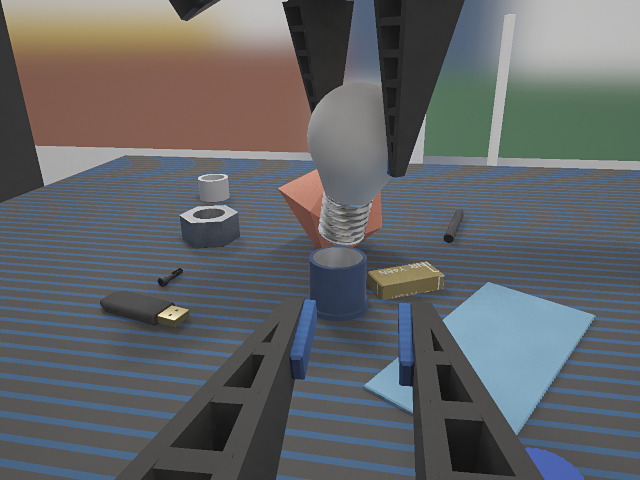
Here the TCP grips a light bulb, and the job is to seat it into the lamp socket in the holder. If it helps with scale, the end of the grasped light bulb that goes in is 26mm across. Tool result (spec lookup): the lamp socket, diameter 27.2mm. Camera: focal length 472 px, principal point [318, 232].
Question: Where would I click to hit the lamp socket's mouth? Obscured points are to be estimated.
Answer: [337, 257]
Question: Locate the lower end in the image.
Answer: [341, 232]
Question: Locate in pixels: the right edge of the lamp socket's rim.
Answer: [362, 257]
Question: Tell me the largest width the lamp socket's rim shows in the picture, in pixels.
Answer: 49
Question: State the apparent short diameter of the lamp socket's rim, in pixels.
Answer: 20
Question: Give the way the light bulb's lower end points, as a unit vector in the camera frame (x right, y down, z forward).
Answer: [-0.13, 0.81, 0.57]
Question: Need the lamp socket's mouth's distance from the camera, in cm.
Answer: 26.2 cm
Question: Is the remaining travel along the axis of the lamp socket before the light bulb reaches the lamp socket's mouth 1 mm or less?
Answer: No
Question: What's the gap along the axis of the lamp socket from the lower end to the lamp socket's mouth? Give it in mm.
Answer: 14.5 mm
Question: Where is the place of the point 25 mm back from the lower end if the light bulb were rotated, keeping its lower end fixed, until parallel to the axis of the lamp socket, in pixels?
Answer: [341, 188]
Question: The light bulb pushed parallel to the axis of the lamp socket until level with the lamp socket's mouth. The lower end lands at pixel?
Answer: [340, 257]
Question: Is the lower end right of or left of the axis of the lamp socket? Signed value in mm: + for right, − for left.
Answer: 1.7
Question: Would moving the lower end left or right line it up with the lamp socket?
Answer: Left
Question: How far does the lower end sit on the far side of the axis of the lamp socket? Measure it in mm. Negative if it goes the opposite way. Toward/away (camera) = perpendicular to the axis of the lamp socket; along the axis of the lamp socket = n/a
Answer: -0.2
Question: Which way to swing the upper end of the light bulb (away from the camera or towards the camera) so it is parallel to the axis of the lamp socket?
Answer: Away
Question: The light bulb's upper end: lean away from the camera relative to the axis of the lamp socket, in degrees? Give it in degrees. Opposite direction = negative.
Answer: -13
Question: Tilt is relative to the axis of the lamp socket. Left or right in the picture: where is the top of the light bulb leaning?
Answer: Right
